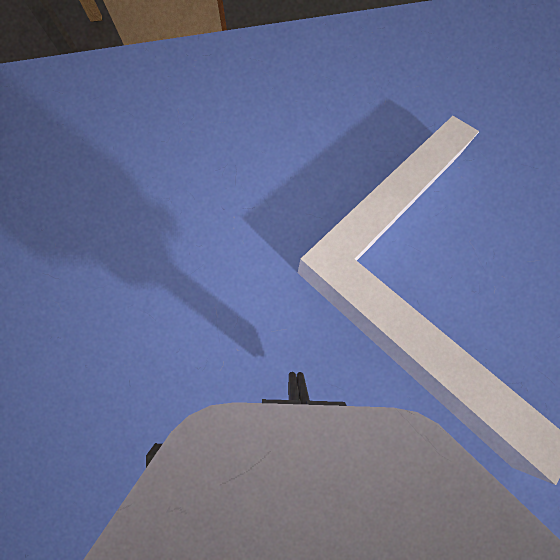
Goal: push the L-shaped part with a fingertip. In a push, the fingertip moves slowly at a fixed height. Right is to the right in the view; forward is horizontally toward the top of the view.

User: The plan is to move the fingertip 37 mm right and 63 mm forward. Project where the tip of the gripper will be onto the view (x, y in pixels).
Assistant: (355, 270)

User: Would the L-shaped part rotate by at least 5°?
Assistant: Yes.

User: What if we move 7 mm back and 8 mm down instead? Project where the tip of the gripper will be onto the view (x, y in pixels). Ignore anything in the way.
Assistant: (295, 396)
